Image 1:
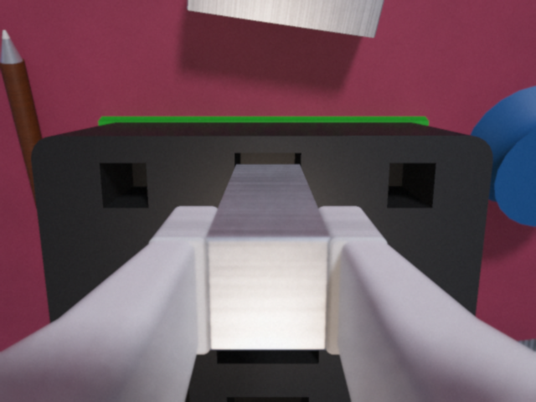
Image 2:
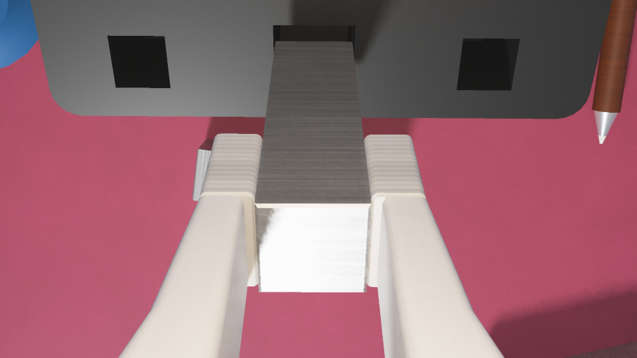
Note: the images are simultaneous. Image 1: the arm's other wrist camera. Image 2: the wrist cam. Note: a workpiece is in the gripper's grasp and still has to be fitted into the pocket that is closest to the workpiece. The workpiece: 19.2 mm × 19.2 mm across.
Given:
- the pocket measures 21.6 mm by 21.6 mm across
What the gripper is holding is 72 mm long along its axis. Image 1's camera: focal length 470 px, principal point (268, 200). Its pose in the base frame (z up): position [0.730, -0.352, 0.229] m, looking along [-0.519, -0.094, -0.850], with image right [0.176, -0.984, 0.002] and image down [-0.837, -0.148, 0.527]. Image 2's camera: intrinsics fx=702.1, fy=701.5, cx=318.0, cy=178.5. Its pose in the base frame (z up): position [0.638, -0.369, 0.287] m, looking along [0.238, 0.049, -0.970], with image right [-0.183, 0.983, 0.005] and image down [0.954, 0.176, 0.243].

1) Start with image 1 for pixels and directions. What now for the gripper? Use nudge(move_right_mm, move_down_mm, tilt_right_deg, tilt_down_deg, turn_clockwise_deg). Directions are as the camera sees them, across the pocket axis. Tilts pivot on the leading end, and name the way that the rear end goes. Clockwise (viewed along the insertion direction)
nudge(0.0, -0.9, 0, 0, 0)
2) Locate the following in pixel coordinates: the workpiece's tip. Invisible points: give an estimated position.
(267, 195)
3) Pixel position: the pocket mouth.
(267, 185)
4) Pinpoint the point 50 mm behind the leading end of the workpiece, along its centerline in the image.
(267, 249)
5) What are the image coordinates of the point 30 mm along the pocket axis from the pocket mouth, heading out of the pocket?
(268, 208)
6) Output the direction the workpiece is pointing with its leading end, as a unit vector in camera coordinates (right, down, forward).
[0.00, -0.23, 0.97]
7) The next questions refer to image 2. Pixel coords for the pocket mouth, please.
(313, 63)
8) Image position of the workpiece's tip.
(313, 75)
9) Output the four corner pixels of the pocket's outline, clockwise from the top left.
(272, 25), (355, 25), (352, 100), (274, 99)
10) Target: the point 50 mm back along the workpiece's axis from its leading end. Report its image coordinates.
(313, 180)
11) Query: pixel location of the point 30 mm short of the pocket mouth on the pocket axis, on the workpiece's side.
(313, 114)
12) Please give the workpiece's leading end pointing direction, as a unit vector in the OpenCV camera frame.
[0.00, -0.54, 0.84]
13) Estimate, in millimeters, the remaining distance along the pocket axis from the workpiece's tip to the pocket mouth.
10 mm
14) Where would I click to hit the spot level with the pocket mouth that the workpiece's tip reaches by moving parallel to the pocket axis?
(313, 60)
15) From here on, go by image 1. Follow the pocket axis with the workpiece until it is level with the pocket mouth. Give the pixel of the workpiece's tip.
(267, 188)
